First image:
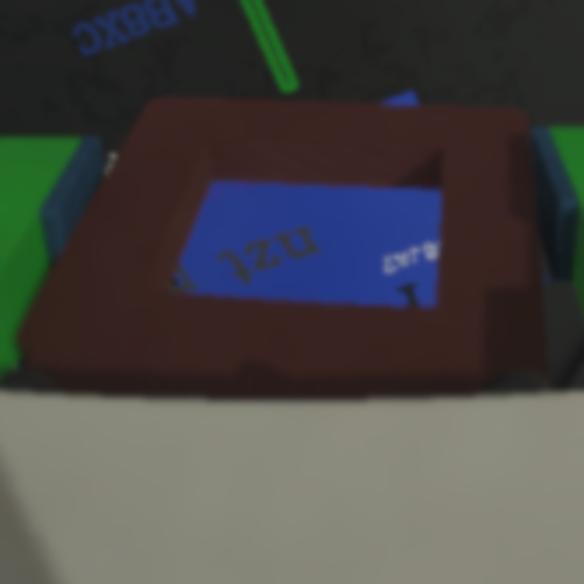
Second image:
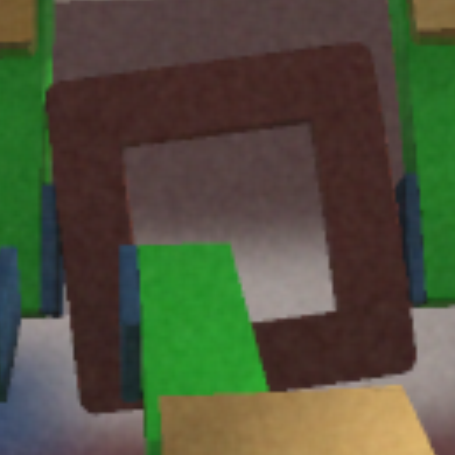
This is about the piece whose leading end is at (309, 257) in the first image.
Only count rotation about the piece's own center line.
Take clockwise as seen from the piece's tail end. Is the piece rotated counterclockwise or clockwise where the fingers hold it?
clockwise

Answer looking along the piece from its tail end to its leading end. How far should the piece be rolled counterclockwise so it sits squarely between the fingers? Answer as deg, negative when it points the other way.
6.0

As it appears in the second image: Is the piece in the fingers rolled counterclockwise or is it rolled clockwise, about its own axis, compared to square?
counterclockwise
